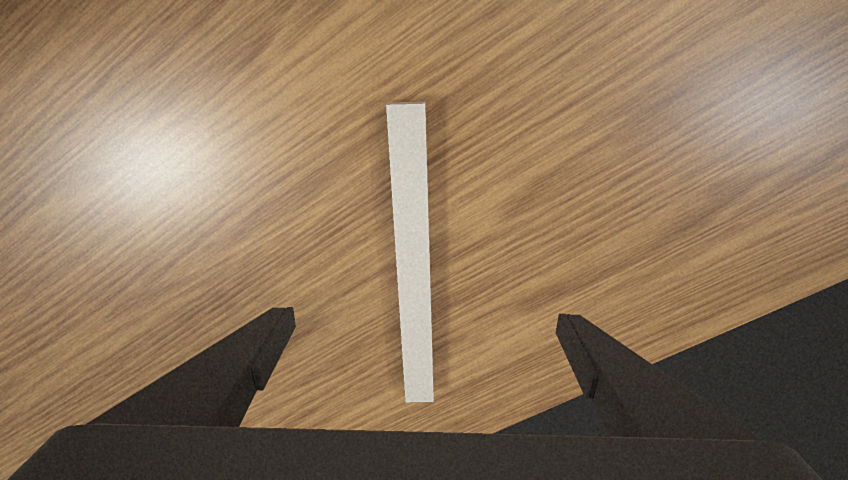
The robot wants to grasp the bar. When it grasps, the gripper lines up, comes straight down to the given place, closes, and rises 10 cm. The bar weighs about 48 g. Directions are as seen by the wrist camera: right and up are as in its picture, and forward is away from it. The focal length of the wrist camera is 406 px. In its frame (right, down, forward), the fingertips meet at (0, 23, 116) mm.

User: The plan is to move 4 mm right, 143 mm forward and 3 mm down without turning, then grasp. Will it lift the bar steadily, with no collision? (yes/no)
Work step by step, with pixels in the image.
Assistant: Open fingertips: (372, 278) and (489, 281)
Their height above the table: 6 mm
Way in: clear.
The fingers overlap it by 7 mm from their tips.
Width at the pads: 20 mm
Once gripped, the pads press on it head-on.
Weight: about 48 g
Center of mass: (414, 272), 6 mm horizontally from the middle of where it's gripped
The pads can hold that.
Answer: yes
